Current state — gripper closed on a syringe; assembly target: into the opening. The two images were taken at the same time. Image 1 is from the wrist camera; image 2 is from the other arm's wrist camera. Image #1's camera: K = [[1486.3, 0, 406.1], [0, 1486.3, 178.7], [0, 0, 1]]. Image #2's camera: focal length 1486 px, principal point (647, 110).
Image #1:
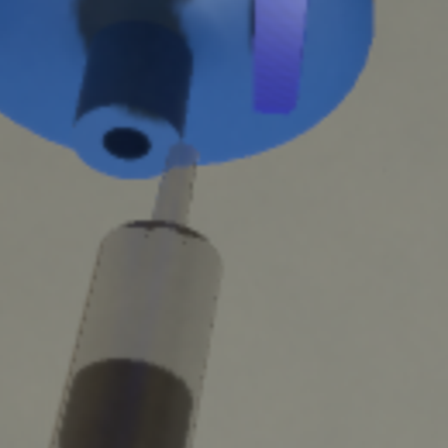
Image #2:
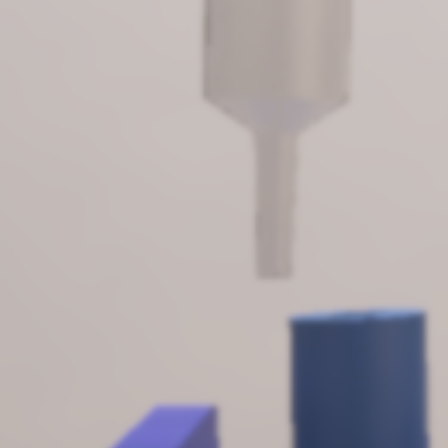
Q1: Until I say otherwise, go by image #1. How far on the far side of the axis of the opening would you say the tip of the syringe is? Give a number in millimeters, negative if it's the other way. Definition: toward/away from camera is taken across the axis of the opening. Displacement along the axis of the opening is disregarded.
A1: -4

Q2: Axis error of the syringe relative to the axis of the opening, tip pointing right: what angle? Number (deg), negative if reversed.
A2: 3

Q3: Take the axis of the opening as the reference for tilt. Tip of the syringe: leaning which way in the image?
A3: Right
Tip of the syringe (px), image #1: (183, 153)
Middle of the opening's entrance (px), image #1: (126, 143)
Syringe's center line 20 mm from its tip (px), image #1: (153, 295)
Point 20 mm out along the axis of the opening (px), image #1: (102, 287)
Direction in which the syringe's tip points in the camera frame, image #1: [0.04, -0.72, 0.70]
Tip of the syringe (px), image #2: (274, 276)
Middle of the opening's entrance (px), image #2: (358, 313)
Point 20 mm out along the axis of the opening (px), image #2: (353, 92)
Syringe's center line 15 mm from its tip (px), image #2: (277, 106)
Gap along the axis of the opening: 4 mm
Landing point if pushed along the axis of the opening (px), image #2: (274, 318)
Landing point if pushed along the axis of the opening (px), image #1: (186, 128)

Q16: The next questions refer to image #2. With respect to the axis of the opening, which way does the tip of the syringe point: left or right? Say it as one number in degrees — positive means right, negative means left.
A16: -2

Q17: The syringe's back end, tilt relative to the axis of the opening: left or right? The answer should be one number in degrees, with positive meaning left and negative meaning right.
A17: -2
